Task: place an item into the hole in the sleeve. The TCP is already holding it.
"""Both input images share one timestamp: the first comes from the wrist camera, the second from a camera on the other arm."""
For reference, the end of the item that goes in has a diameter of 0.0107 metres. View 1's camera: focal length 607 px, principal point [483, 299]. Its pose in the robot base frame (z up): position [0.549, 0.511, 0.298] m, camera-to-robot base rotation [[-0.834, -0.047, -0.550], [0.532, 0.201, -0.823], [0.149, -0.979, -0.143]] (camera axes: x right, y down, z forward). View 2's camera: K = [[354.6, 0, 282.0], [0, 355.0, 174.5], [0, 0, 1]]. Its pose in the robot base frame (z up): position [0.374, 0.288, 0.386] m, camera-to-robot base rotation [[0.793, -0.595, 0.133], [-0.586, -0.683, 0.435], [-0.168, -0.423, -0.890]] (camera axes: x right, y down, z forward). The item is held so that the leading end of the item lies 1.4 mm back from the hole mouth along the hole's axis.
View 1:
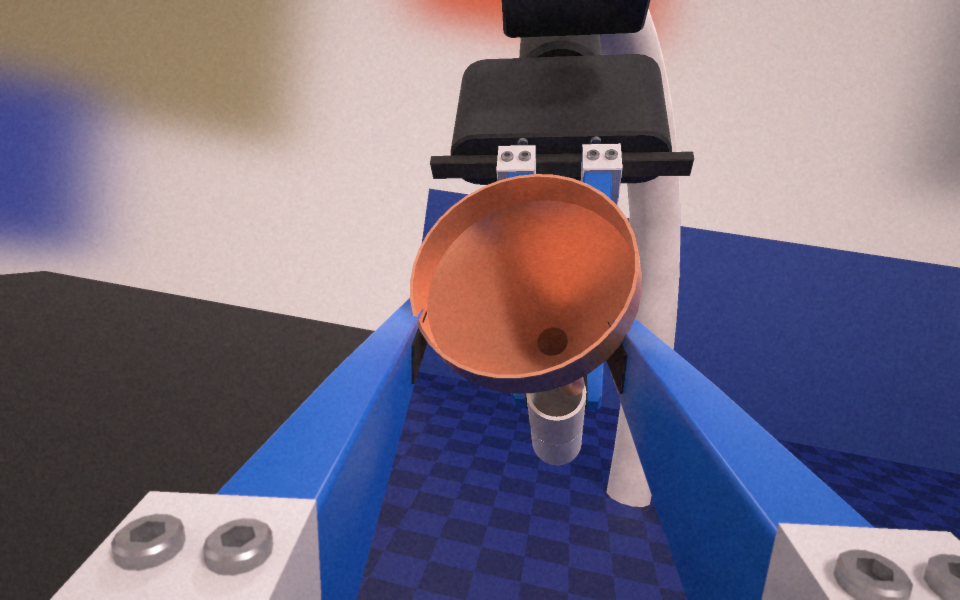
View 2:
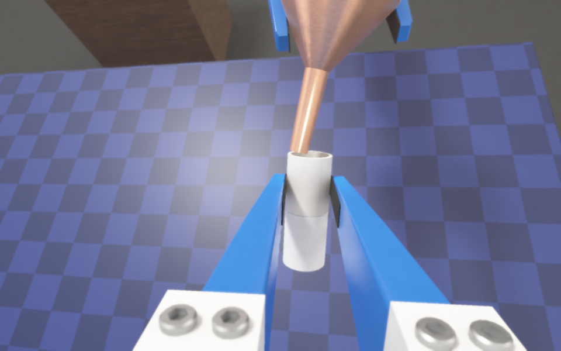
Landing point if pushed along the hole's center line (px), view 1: [572, 385]
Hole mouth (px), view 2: [310, 154]
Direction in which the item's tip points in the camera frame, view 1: [0.28, 0.46, 0.84]
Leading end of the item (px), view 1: [572, 384]
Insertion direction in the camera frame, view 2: [-0.04, 0.97, 0.23]
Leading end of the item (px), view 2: [298, 151]
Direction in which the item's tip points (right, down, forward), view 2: [-0.22, 0.96, 0.18]
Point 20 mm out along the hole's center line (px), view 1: [555, 367]
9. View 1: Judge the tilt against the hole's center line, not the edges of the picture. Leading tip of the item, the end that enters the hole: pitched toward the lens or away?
Away
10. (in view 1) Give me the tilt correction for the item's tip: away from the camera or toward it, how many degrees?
Toward the camera, 3.2°
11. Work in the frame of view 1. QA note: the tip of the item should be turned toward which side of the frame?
Left
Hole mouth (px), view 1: [556, 391]
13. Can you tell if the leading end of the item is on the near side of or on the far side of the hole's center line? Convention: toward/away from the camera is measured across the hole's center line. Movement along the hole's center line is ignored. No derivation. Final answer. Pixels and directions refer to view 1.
Far side
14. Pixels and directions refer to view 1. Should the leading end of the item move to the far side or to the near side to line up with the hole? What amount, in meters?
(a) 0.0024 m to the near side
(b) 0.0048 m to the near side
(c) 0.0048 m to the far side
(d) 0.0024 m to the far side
a
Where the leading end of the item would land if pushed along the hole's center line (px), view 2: [298, 154]
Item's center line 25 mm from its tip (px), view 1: [559, 356]
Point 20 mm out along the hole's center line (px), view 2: [312, 110]
